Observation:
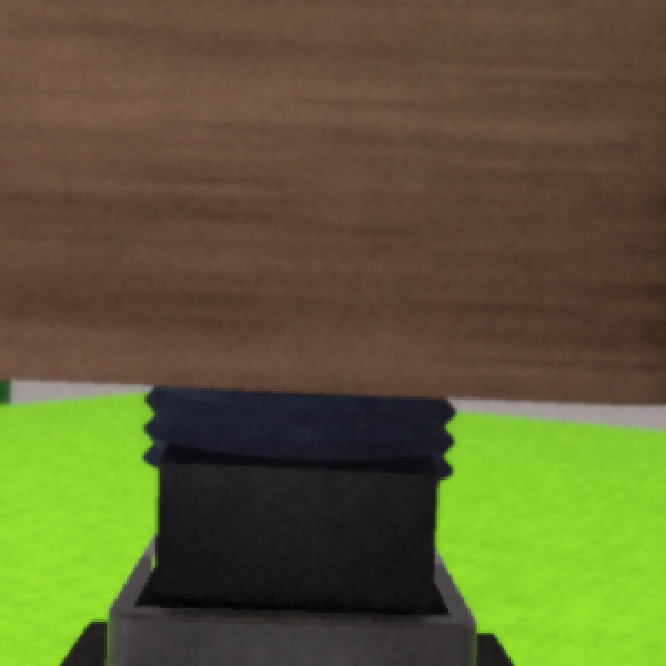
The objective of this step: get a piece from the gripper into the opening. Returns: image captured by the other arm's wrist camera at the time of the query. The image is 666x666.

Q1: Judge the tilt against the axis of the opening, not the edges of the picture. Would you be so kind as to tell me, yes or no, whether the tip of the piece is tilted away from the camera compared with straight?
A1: Yes
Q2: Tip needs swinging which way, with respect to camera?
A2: Toward the camera.
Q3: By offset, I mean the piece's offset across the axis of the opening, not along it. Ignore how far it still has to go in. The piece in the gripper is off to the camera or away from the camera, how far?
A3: To the camera, 1.6 mm.
